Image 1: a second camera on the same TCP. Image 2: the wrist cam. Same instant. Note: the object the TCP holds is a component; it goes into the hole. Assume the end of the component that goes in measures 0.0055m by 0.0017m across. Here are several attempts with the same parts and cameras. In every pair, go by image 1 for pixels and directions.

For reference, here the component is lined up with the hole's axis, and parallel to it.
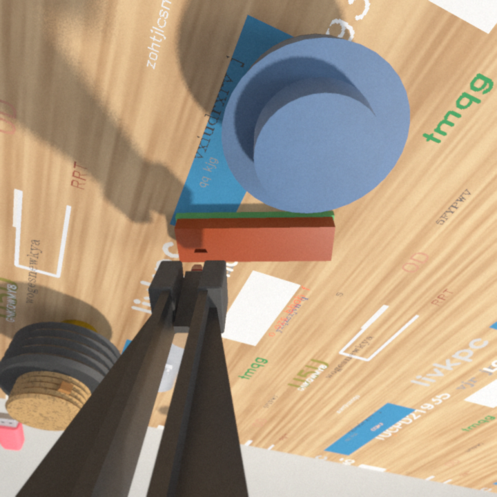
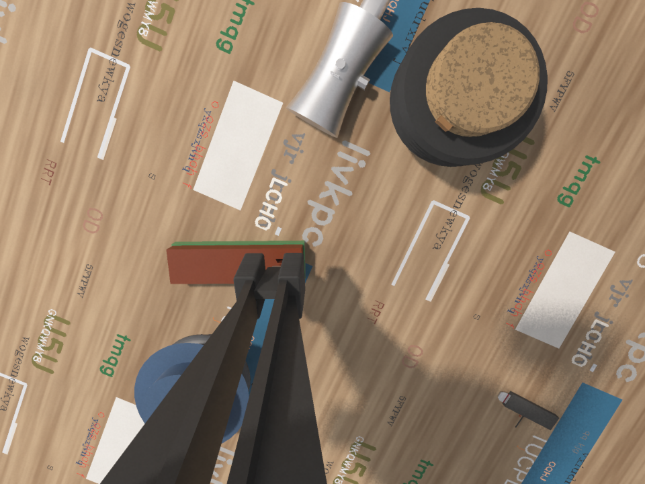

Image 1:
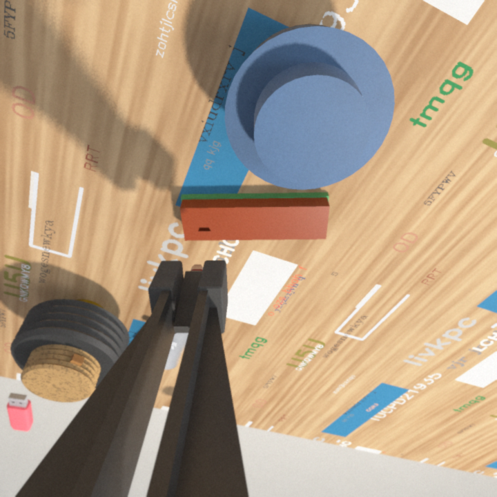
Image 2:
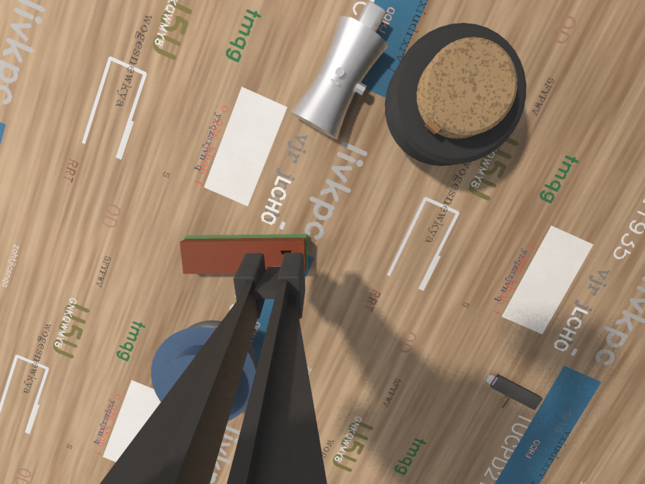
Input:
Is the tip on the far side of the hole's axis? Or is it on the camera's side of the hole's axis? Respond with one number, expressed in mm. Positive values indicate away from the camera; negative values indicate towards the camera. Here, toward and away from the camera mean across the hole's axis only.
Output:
0
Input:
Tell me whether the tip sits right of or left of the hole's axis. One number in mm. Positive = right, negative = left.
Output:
0
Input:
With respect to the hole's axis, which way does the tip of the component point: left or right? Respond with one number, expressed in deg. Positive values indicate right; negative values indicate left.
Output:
0
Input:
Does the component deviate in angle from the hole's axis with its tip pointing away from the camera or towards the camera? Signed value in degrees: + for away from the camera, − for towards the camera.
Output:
0
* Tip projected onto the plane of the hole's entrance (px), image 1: (204, 229)
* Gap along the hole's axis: 26 mm

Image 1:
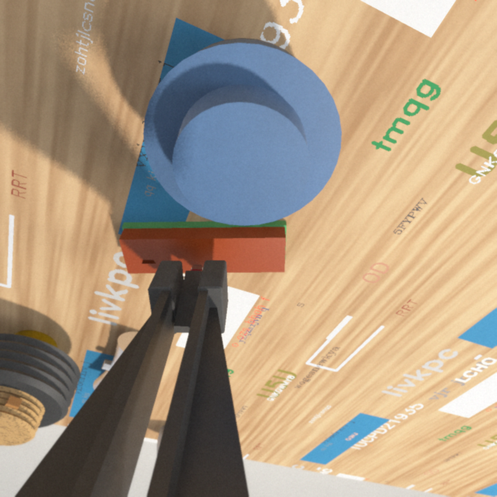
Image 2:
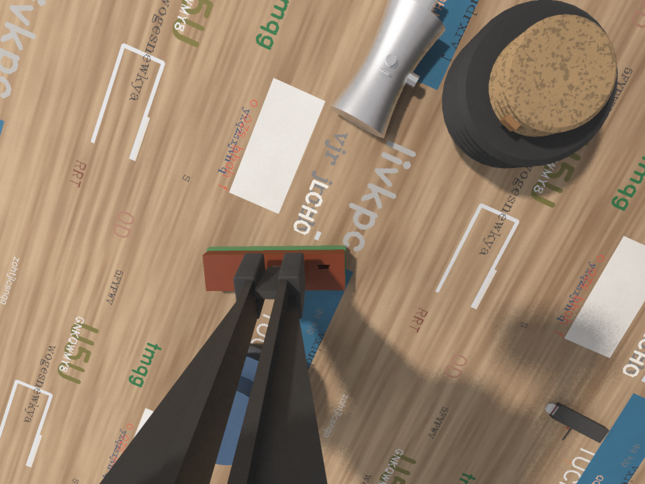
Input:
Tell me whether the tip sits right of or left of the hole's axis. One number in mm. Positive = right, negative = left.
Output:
20
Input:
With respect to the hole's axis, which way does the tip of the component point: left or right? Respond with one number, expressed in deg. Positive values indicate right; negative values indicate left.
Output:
0
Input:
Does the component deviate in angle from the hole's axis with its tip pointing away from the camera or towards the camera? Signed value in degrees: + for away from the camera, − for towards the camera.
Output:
0
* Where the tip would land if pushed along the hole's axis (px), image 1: (198, 262)
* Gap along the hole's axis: 2 mm

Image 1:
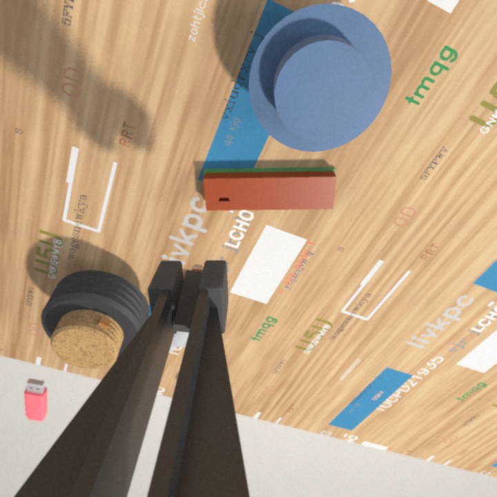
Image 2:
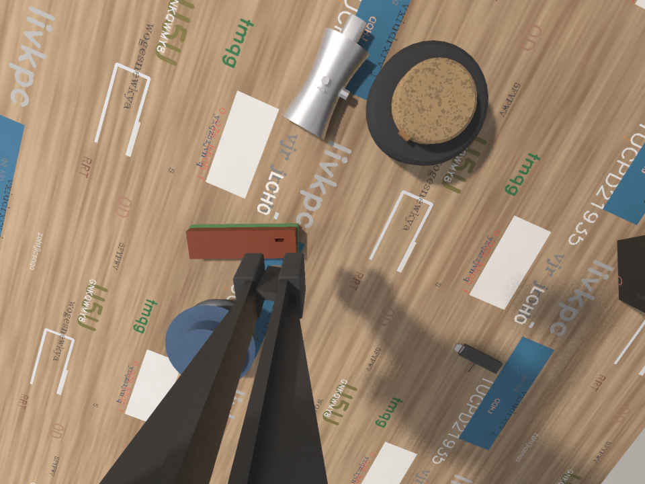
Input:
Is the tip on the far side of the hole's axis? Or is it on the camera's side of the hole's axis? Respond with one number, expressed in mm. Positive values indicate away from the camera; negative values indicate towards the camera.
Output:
6
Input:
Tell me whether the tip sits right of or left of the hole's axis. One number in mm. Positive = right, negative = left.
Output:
-6
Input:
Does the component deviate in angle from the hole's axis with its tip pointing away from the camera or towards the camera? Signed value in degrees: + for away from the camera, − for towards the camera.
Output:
-4
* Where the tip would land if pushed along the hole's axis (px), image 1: (210, 207)
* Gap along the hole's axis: 53 mm

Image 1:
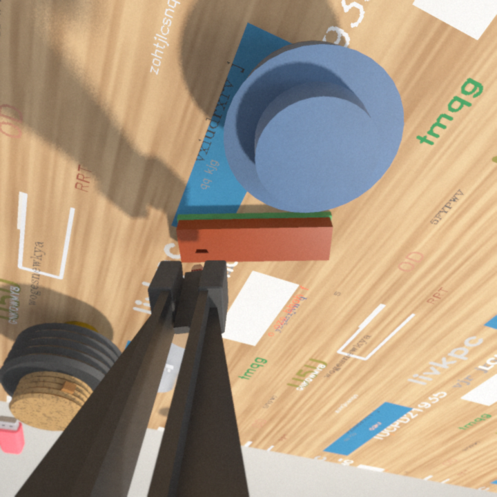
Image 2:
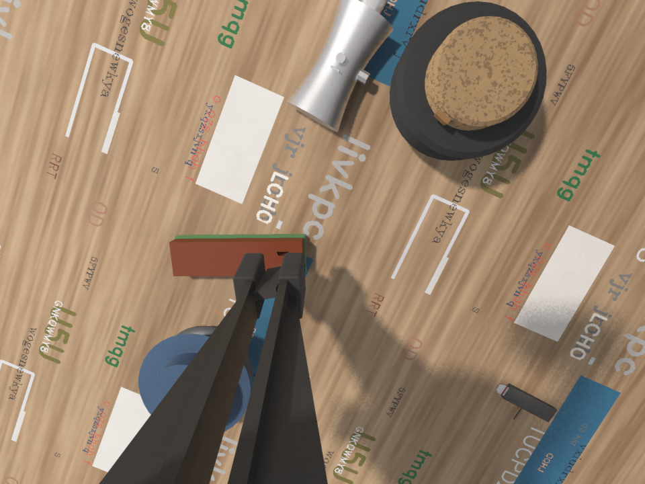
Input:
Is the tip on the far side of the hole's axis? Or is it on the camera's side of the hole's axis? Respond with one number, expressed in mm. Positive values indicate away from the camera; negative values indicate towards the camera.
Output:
-2
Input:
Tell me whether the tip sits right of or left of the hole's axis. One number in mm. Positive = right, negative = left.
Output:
-1
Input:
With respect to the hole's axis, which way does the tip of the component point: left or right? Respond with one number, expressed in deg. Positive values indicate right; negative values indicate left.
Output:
0
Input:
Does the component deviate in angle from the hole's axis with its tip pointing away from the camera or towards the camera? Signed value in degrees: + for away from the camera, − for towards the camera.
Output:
-1
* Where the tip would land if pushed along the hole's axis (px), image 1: (201, 246)
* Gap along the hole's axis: 13 mm

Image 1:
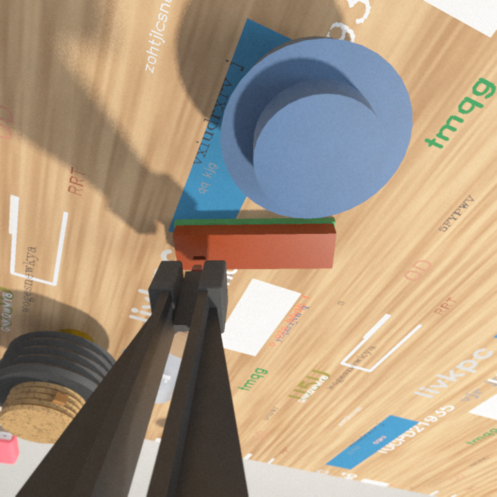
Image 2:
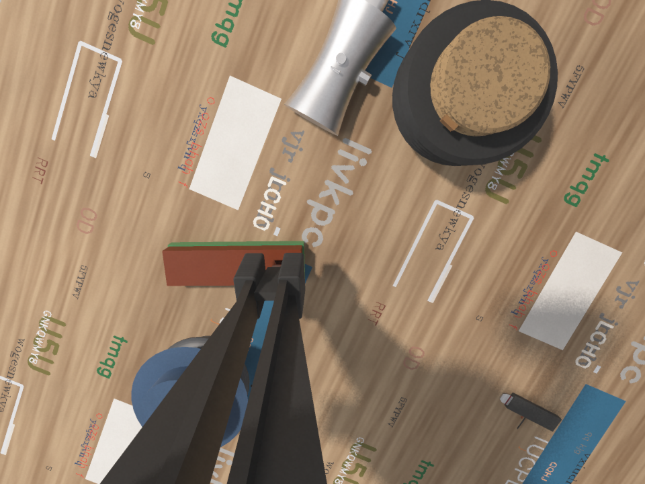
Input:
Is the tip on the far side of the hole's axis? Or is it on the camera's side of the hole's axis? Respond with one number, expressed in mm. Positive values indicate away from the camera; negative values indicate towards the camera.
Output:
0
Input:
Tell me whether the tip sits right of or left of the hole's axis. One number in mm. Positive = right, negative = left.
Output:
0
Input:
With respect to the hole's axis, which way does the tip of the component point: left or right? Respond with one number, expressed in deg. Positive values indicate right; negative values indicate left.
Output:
0
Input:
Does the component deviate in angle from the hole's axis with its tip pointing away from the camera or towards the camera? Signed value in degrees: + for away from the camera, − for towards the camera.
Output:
0
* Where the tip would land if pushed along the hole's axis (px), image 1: (199, 257)
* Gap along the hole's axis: 5 mm
